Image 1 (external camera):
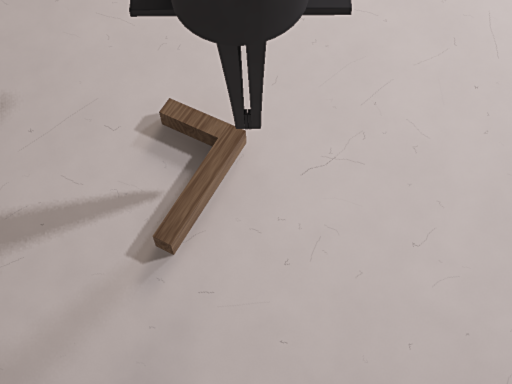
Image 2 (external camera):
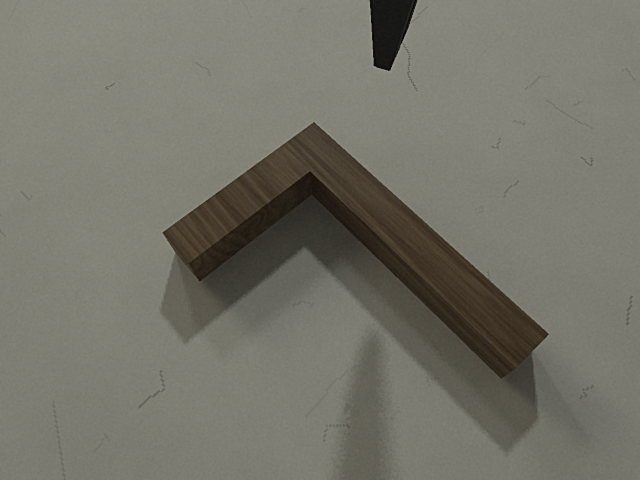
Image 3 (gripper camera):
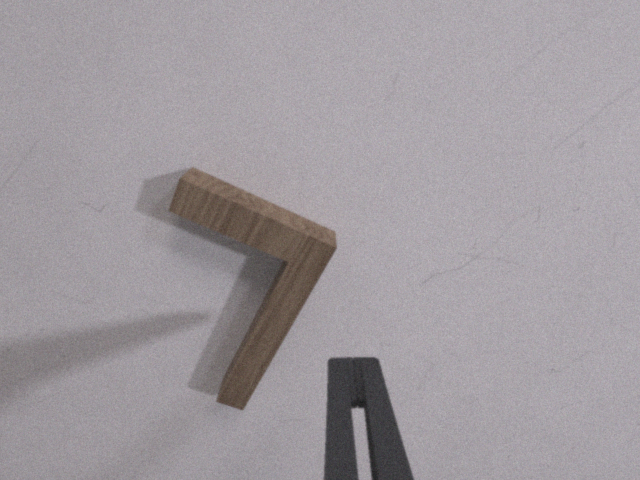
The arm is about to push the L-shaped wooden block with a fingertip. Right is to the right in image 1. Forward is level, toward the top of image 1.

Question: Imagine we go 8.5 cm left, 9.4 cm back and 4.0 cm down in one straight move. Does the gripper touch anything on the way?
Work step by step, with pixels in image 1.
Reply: Path of the gripper's tip: [248, 126] to [126, 273]
Height above the table: 5.7 cm to 1.7 cm
Nothing is in the way.
Answer: No.
